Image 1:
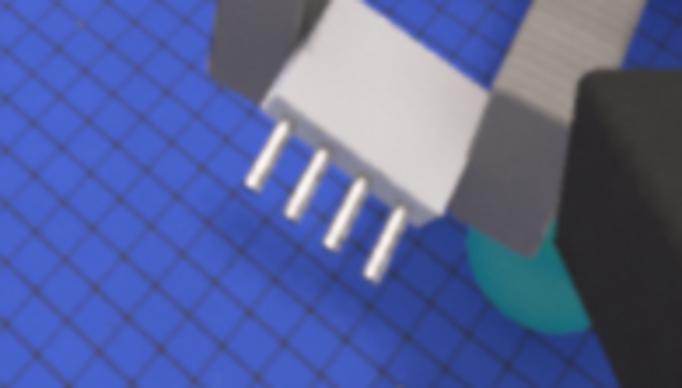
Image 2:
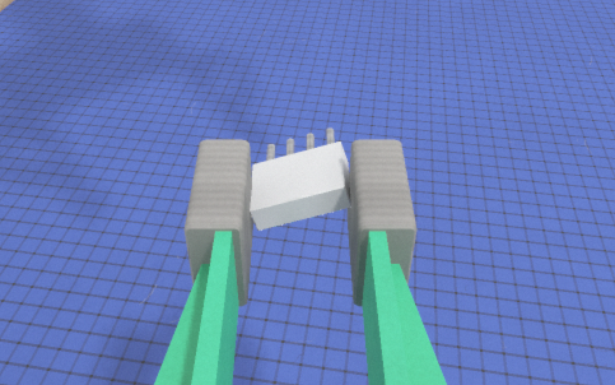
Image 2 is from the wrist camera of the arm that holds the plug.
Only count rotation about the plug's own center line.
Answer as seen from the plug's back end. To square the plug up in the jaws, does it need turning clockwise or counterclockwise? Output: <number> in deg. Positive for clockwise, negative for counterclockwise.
18

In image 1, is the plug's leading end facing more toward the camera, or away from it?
toward

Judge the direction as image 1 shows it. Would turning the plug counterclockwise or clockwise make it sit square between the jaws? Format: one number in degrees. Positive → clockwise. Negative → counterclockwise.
-18

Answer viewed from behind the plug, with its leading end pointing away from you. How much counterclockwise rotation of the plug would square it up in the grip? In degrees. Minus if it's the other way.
-18

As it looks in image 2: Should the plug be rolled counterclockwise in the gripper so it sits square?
no
